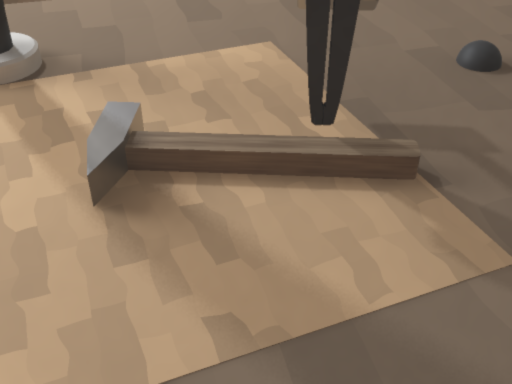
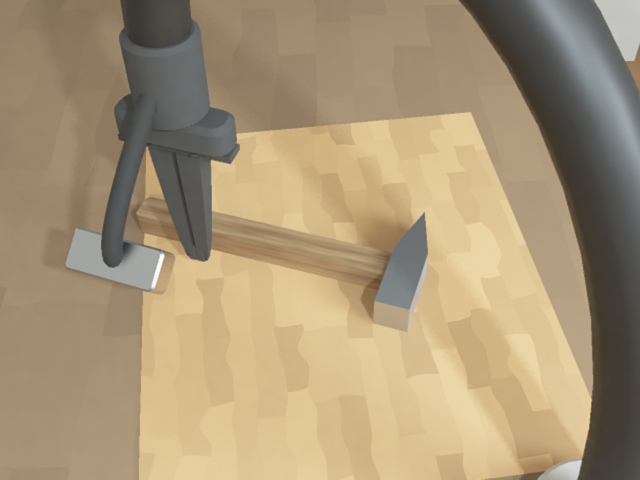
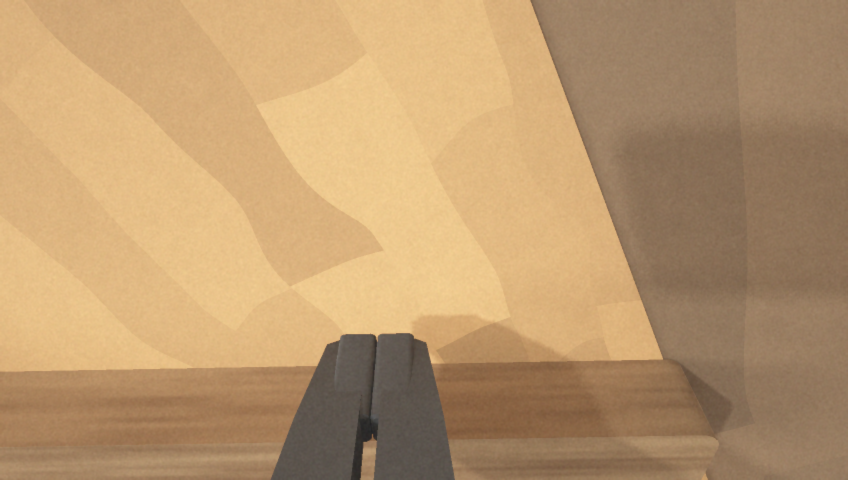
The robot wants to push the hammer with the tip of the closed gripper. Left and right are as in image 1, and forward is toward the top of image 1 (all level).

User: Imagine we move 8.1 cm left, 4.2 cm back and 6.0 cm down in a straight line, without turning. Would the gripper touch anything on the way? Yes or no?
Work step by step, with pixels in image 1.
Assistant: Path of the gripper's tip: (322, 123) to (222, 213)
Height above the table: 1.7 cm to -4.2 cm
After 3.3 cm, a finger hits the table at (293, 148).
Answer: Yes
